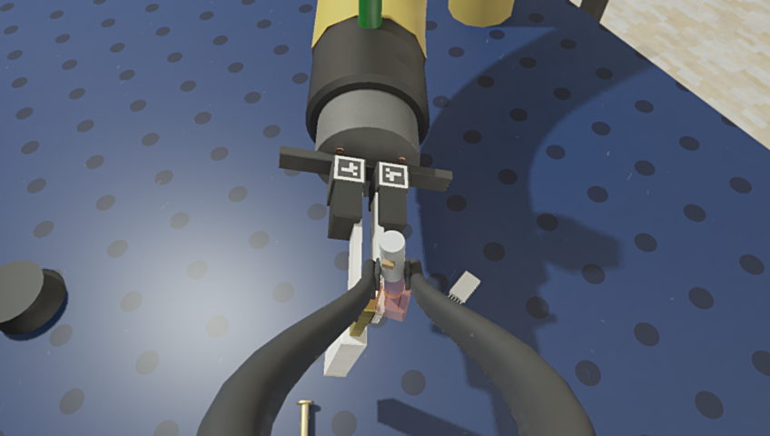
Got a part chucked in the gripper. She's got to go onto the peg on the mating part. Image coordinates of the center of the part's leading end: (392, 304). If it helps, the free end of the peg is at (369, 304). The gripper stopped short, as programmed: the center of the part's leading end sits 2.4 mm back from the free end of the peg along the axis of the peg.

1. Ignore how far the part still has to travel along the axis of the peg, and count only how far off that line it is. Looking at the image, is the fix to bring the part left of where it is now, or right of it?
The fix is to bring it left.
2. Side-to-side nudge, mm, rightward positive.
-9.7 mm
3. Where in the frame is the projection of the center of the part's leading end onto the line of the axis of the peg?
(370, 302)
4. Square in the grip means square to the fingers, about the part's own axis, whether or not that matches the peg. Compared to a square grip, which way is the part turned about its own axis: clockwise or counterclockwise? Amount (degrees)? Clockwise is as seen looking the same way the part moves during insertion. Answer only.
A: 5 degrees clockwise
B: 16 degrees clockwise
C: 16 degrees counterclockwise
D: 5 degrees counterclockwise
B
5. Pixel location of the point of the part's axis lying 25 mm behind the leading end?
(392, 280)
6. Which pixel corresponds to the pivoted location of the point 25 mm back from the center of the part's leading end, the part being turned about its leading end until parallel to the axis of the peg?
(408, 280)
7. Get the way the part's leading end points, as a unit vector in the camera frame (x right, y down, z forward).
[0.02, 0.52, 0.85]
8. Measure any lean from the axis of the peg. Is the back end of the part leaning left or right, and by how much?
Left, 15°
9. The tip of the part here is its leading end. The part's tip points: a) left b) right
b
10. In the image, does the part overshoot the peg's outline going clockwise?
Yes.
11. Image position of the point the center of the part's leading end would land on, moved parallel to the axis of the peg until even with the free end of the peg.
(391, 306)
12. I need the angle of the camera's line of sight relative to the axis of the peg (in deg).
24
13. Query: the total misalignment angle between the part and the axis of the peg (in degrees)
15
